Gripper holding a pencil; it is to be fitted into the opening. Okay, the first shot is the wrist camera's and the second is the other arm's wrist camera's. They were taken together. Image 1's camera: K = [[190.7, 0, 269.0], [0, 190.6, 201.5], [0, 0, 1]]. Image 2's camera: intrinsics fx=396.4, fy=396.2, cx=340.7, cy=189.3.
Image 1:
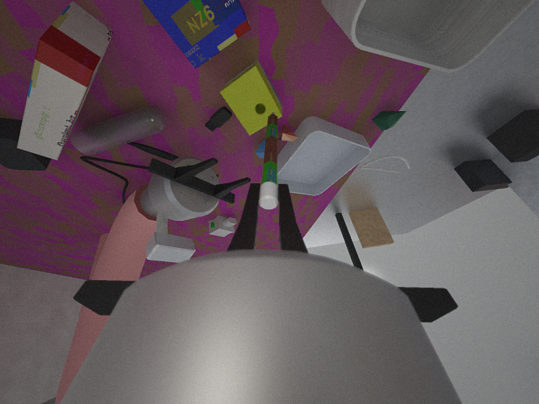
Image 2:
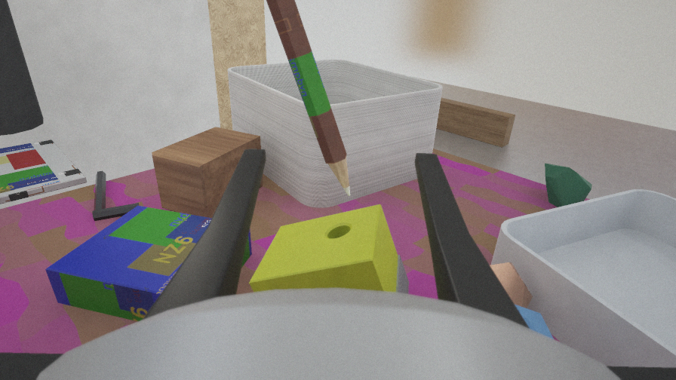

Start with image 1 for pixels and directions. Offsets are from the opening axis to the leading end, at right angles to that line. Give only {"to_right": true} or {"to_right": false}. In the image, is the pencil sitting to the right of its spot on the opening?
{"to_right": true}

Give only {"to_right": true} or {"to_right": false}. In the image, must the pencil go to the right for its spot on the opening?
{"to_right": false}

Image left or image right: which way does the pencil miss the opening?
Image right

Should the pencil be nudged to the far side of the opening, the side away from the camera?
Yes

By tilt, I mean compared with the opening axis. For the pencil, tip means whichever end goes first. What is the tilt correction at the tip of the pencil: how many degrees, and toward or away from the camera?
2° away from the camera

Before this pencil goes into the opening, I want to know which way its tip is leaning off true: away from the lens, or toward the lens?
Toward the lens

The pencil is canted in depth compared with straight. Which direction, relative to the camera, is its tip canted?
Toward the camera
